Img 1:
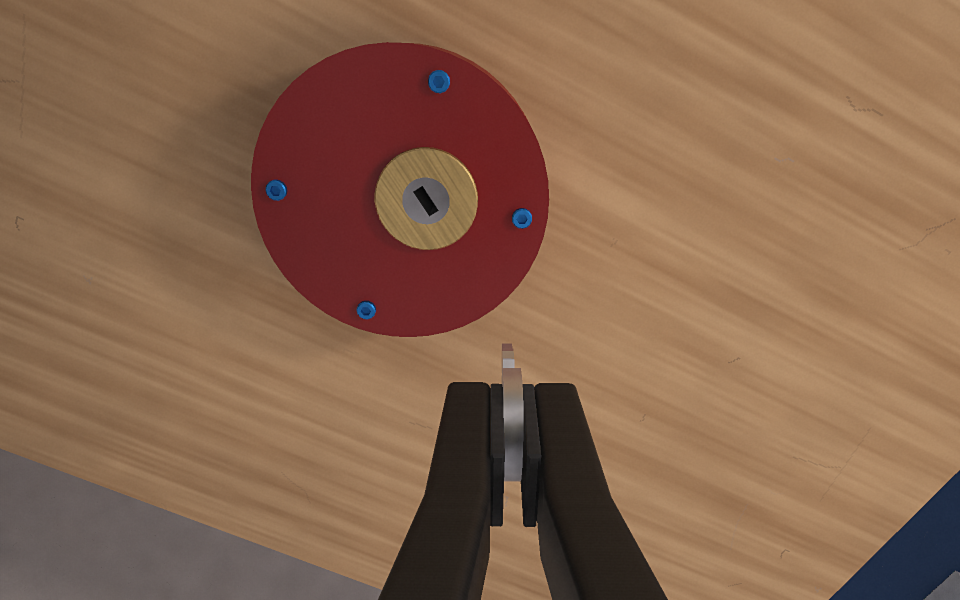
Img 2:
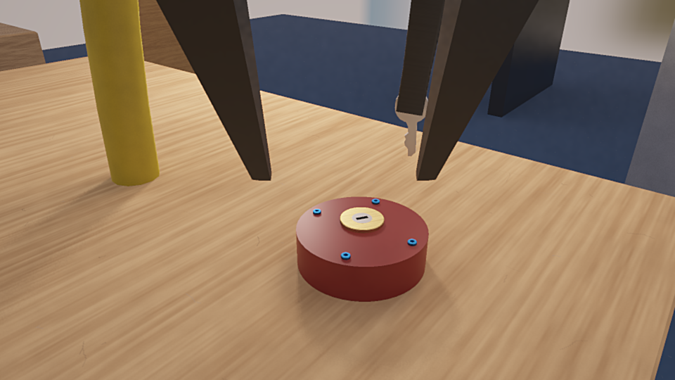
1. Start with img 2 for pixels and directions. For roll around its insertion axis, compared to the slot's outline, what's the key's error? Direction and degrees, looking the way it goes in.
Clockwise 32.1°

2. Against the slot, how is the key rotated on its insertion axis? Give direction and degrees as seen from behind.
Clockwise 32.1°

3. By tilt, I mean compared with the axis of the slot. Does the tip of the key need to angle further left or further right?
Further left

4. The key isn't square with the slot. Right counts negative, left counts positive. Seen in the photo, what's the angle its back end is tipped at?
2.0°

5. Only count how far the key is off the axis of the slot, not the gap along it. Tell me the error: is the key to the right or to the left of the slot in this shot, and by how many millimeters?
To the right, 29.6 millimeters

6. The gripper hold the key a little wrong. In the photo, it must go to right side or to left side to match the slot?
Left side

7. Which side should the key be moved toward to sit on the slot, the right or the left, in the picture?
left

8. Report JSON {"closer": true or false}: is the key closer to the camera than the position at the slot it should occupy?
{"closer": false}
